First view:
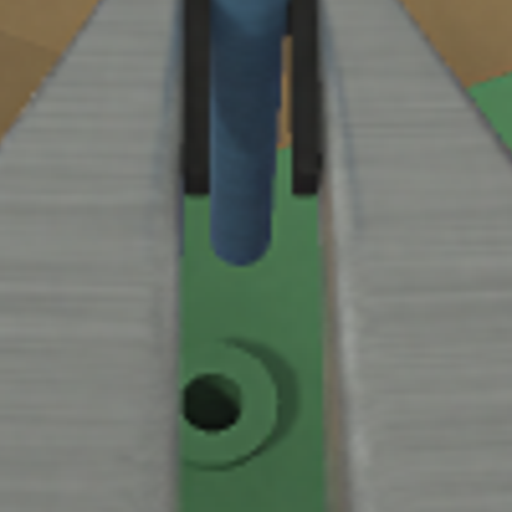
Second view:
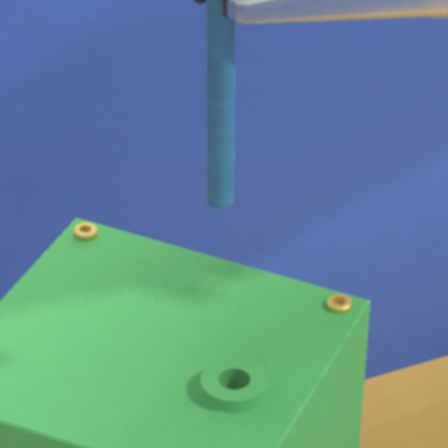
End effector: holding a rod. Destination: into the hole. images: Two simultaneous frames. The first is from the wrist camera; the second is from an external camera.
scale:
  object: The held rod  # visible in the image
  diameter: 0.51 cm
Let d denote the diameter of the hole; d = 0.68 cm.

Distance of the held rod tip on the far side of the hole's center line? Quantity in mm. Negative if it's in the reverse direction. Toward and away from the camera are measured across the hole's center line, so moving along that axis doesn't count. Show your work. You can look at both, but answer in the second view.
The second view: bottom at (220, 201), hole at (234, 379)
The first view: bottom at (240, 238), hole at (211, 402)
Let g be the gap along the axis, d the offset away from the second view's camera, and s the offset to the right in the second view
s ≈ -2.8 mm
In the second view it looks 34.0 mm out along the axis: 0.76 g + 0.66 d = 34.0
In the first view it looks 14.3 mm out along the axis: 0.28 g - 0.69 d - 0.66 s = 14.3
Solving: g = 44.7 mm, d = 0.1 mm
Answer: 0.1

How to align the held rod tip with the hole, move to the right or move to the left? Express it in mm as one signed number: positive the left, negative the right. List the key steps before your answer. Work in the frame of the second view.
Bottom at (220, 201), hole at (234, 379)
Gap along the axis ≈ 44.7 mm
Pushed straight in, it lands at (220, 377)
Its miss has a component of 13.7 px to the left
Scale that way ≈ 4.82 px/mm
Offset = 13.7 / 4.82 = 2.8 mm
Answer: -2.8
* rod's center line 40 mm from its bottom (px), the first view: (248, 16)
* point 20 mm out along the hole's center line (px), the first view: (212, 346)
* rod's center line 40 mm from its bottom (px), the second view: (220, 12)
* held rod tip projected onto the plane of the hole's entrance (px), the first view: (233, 388)

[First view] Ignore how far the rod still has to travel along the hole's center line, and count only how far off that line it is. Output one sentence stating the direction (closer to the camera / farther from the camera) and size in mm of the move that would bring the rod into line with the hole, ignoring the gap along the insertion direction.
Move it 1.8 mm closer to the camera.

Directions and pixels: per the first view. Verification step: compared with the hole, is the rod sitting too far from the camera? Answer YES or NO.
YES
